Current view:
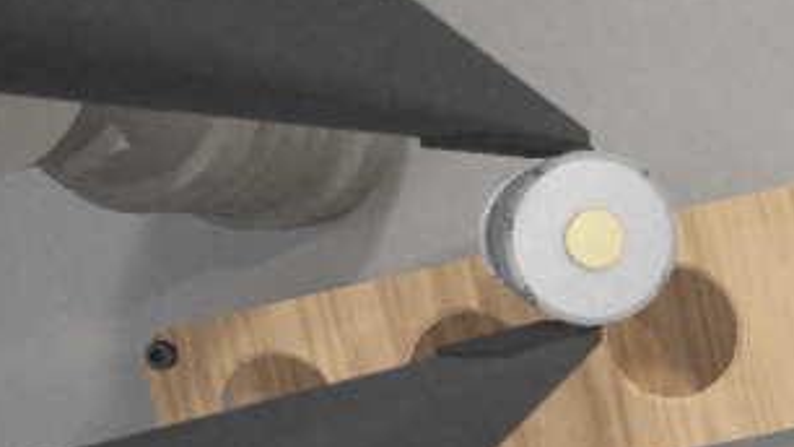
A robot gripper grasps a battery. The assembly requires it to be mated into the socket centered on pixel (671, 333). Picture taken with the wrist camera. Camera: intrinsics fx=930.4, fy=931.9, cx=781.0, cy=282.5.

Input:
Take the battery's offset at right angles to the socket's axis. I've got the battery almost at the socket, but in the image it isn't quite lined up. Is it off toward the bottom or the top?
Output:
top

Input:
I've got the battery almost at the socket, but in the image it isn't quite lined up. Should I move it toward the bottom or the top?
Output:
bottom

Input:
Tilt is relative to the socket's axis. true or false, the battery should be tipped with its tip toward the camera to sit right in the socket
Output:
true

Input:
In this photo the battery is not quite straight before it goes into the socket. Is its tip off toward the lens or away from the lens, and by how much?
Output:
Away from the lens, 25°

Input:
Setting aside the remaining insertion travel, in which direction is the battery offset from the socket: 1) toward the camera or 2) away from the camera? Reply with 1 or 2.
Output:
2

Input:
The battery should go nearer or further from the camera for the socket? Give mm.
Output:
Nearer, 16.0 mm.

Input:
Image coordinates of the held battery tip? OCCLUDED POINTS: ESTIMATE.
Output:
(547, 235)

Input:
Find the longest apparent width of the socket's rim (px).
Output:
133 px

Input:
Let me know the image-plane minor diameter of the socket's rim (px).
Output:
129 px

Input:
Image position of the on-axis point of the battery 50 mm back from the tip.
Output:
(594, 238)

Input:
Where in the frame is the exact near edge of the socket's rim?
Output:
(733, 314)

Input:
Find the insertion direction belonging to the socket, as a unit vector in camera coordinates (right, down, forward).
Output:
[0.08, -0.08, 0.99]

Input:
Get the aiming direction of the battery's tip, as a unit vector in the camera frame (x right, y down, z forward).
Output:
[-0.37, -0.06, 0.93]

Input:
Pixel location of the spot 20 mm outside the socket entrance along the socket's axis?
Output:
(649, 347)

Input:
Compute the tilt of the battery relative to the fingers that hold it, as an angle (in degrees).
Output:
35°

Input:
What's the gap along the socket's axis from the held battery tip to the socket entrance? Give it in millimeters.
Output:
Hard to tell from nearly end-on: about 0 to 13 mm. A side view would help.

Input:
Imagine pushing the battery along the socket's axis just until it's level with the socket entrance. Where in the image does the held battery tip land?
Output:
(559, 234)

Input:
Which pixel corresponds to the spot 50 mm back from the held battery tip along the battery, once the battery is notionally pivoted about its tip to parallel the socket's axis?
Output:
(434, 245)

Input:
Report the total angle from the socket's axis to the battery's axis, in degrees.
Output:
26°
